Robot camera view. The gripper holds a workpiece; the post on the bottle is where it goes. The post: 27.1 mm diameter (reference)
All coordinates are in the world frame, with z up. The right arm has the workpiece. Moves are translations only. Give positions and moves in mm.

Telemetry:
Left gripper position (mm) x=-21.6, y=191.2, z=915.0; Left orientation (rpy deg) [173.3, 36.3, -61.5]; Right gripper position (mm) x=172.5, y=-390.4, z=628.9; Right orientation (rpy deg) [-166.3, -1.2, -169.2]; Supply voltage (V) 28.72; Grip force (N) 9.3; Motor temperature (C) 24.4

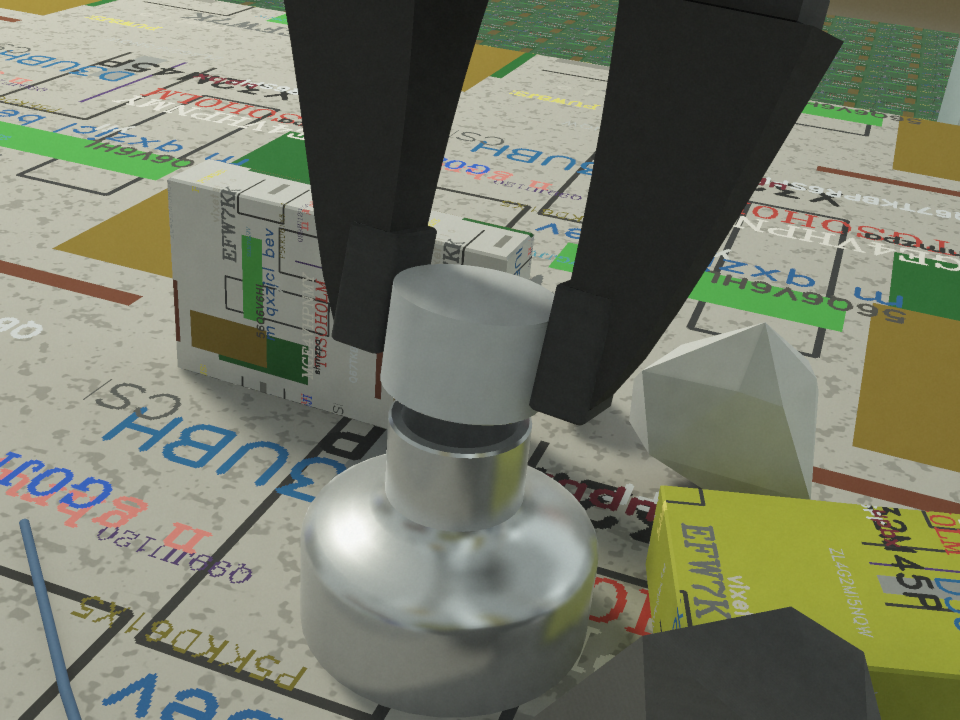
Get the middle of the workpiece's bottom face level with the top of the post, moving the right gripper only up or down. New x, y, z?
x=172.5, y=-390.4, z=622.9
